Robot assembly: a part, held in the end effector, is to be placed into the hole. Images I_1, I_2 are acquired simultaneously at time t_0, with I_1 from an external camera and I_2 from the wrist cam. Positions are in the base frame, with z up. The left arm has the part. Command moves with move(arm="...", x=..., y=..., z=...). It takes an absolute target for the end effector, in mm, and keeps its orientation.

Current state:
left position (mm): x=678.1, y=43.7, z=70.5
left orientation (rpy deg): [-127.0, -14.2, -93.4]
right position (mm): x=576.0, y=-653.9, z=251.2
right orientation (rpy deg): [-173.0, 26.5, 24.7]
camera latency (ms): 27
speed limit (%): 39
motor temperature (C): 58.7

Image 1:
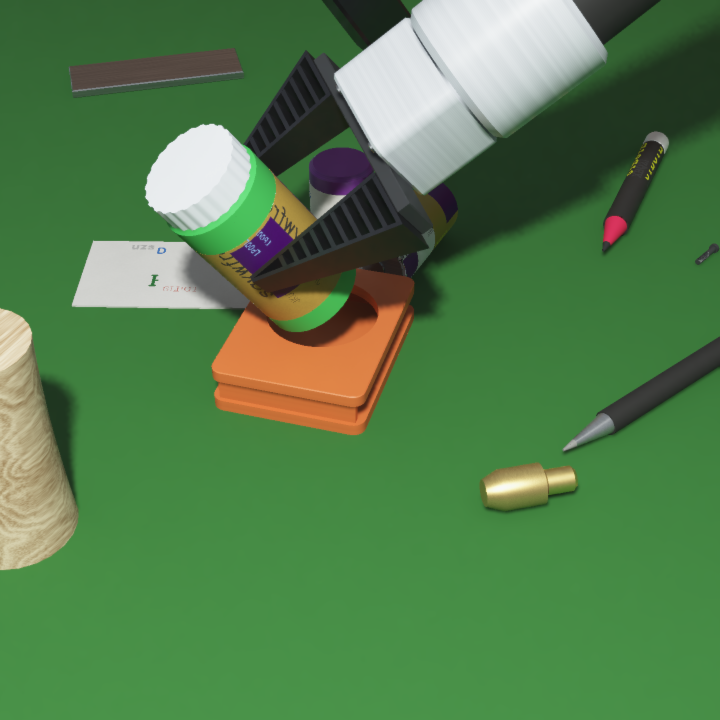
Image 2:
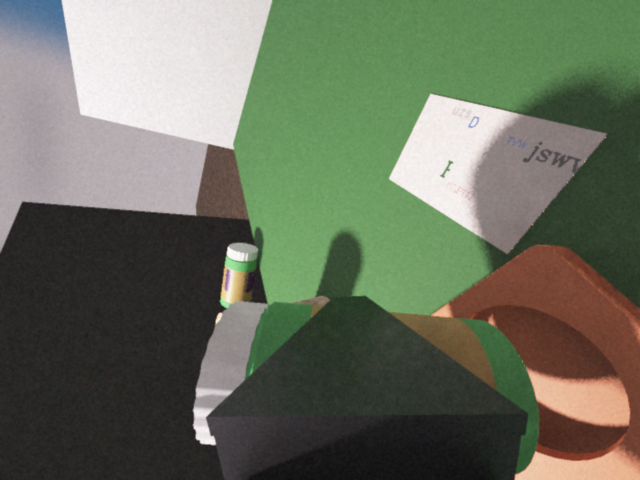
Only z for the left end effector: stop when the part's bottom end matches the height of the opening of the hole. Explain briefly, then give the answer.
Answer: Now at x=678.1, y=43.7, z=70.5
Move by x=0.0, y=0.0, z=-15.4
x: 678.1 + 0.0 = 678.1
y: 43.7 + 0.0 = 43.7
z: 70.5 - 15.4 = 55.1
Answer: move(arm="left", x=678.1, y=43.7, z=55.1)
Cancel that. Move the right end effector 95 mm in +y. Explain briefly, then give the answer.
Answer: Now at x=576.0, y=-653.9, z=251.2
Move by x=0.0, y=95.0, z=0.0
x: 576.0 + 0.0 = 576.0
y: -653.9 + 95.0 = -558.9
z: 251.2 + 0.0 = 251.2
Answer: move(arm="right", x=576.0, y=-558.9, z=251.2)
